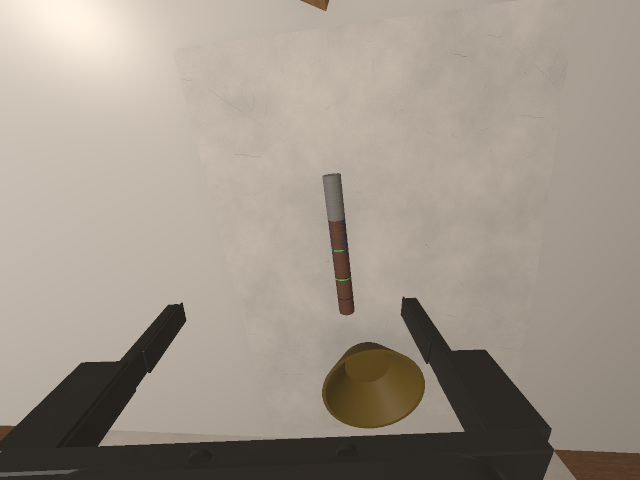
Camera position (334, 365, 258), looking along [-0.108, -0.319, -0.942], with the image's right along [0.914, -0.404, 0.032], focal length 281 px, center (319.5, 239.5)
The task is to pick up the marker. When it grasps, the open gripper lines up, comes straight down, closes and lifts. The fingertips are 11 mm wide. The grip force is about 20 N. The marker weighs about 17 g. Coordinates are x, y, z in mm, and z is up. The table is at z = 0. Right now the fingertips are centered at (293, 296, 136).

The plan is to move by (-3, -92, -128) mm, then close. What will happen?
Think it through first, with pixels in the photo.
Open fingertips: (284, 310) and (389, 307)
Their height above the table: 8 mm
Way in: clear.
The fingers overlap it by 8 mm from their tips.
Width at the pads: 15 mm
Once gripped, the pads press on it head-on.
Weight: about 17 g
Center of mass: (339, 248), 68 mm horizontally from the middle of where it's gripped
The pads can hold that.
Answer: It's held firmly, and lifts cleanly.

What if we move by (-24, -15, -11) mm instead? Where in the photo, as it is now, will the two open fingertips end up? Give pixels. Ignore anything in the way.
(171, 335) and (364, 329)

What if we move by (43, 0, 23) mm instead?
(251, 305) and (514, 298)
